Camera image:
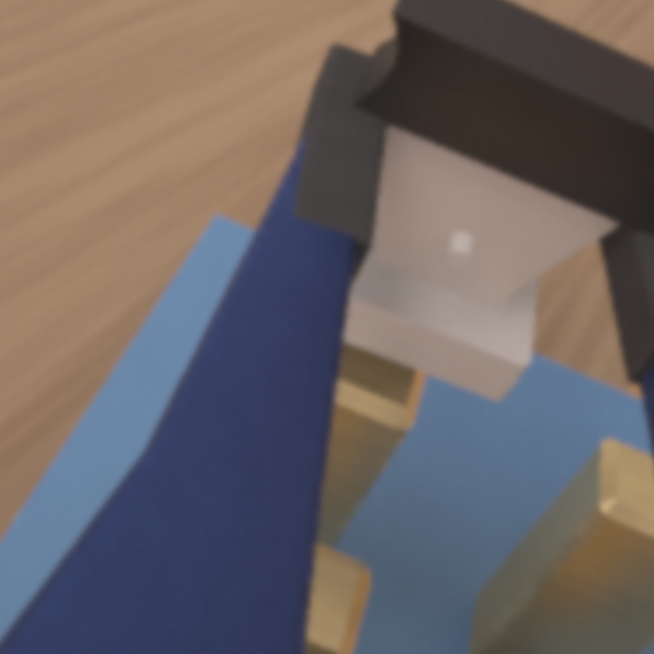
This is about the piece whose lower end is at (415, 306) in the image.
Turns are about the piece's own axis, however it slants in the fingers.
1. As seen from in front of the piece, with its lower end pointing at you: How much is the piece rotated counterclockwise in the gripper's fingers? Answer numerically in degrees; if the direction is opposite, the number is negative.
8
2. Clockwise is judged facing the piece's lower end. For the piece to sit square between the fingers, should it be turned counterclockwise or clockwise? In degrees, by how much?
8 degrees clockwise
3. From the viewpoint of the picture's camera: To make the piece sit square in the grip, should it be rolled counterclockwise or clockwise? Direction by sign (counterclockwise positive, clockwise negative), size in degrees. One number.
8
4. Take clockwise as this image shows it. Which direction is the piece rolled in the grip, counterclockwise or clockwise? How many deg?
8 degrees clockwise
